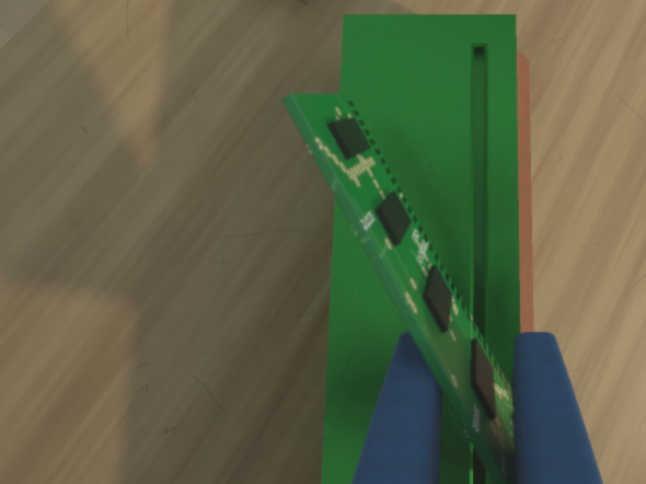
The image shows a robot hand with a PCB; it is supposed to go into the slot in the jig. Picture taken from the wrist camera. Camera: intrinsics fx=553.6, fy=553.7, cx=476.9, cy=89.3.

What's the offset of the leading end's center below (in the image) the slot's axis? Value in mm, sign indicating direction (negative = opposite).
8.1

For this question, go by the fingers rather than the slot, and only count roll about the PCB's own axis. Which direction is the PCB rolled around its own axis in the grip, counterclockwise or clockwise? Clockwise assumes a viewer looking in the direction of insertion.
Counterclockwise

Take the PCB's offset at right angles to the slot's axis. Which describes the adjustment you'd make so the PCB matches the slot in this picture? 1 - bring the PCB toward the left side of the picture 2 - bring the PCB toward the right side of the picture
2

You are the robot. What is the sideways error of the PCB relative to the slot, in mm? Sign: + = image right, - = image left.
-2.8 mm

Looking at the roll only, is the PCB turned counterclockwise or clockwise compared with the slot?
Counterclockwise

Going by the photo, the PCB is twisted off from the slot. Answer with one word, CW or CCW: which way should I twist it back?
CW

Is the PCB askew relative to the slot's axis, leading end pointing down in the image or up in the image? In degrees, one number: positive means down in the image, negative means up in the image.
-10

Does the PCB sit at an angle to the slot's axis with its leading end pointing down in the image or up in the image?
Up
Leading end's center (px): (464, 311)
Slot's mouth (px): (479, 258)
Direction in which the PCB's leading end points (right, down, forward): [0.00, 0.01, 1.00]
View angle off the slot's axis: 6°
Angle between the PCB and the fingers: 34°

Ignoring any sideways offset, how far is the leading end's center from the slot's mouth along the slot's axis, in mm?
Hard to tell from nearly end-on: probably 9 to 22 mm. A look from the side would settle it.
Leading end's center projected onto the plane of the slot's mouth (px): (465, 298)
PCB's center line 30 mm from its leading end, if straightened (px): (458, 359)
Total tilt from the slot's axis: 10°
